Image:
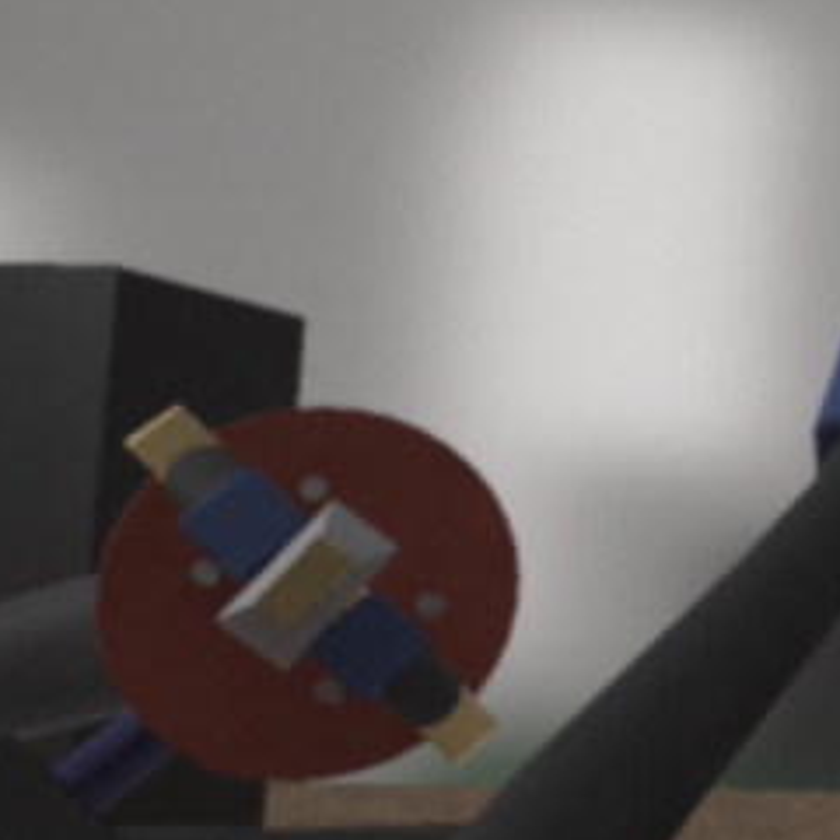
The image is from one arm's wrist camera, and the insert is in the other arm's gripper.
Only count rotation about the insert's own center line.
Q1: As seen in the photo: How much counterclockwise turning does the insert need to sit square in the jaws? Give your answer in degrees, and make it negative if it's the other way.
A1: -8

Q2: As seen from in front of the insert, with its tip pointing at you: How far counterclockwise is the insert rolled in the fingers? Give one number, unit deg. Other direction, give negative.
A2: 8

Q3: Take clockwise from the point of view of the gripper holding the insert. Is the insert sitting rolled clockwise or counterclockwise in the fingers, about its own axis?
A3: clockwise

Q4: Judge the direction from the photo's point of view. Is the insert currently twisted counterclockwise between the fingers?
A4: yes
